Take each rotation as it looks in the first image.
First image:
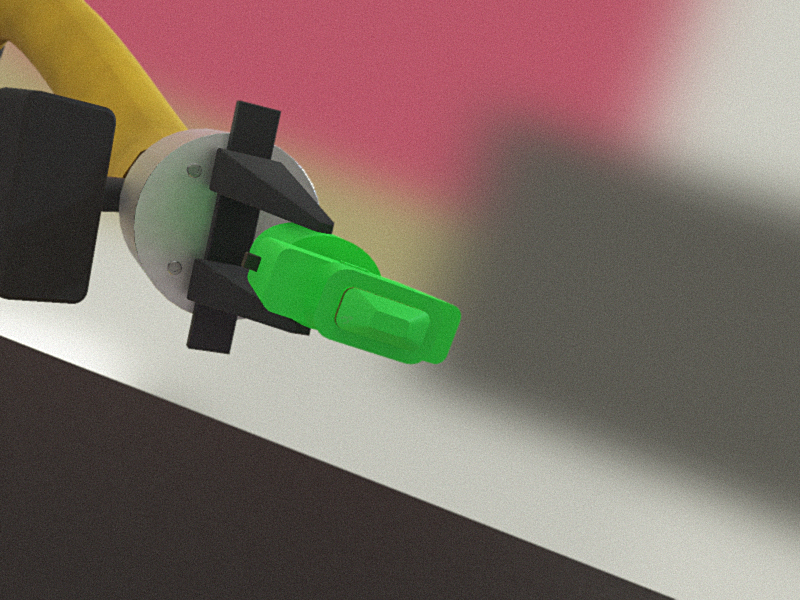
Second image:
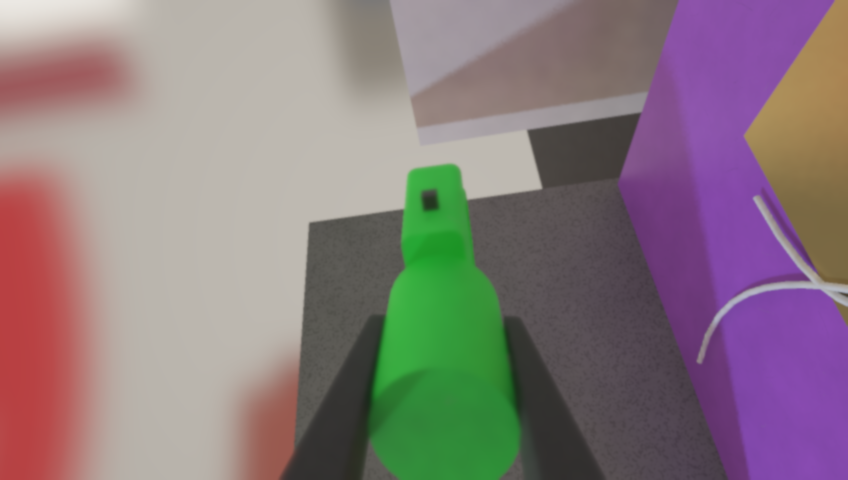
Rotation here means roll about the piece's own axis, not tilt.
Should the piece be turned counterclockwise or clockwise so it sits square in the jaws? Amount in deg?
counterclockwise, 8 deg
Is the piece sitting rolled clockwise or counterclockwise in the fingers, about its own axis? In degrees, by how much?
clockwise, 8 deg
